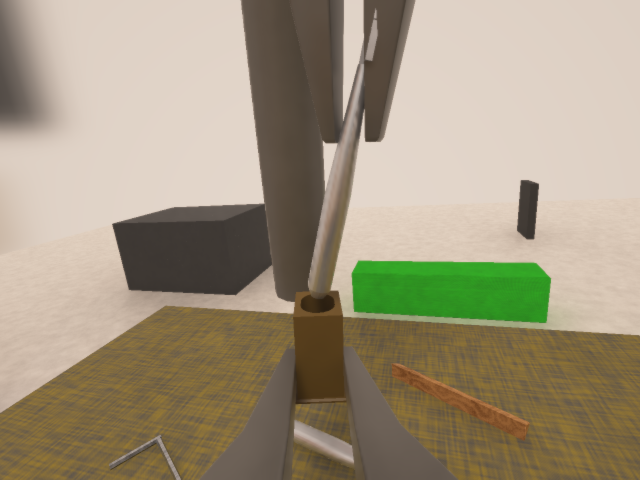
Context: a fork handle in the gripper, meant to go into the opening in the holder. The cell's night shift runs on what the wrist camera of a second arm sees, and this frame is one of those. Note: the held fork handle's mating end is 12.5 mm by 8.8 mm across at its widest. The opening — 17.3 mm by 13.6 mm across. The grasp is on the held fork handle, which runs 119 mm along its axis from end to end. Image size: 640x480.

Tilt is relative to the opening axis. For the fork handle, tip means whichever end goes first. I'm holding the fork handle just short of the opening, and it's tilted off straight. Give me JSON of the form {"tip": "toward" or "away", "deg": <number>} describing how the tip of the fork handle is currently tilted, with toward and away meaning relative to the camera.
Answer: {"tip": "away", "deg": 3}
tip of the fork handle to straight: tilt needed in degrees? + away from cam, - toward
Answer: -3°
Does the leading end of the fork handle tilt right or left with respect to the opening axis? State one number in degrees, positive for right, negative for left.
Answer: -12
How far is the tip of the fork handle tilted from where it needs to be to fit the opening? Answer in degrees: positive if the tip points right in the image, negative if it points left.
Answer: -12°
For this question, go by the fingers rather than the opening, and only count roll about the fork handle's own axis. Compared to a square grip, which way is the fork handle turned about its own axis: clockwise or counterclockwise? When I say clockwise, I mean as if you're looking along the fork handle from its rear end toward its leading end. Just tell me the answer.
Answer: Counterclockwise
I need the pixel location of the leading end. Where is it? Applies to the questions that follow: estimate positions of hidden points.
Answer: (317, 294)
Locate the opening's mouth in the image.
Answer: (317, 302)
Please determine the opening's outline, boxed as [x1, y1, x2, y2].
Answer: [300, 293, 334, 312]
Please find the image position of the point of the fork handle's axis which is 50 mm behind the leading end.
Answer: (343, 165)
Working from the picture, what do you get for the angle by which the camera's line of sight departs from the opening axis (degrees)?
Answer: 64°
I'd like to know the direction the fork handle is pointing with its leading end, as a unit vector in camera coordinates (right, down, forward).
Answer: [-0.18, 0.93, 0.31]
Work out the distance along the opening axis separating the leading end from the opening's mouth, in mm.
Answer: 5.2 mm
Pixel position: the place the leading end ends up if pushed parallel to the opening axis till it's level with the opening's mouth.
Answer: (317, 306)
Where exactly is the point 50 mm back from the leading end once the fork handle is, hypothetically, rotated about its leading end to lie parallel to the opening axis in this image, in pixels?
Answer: (313, 162)
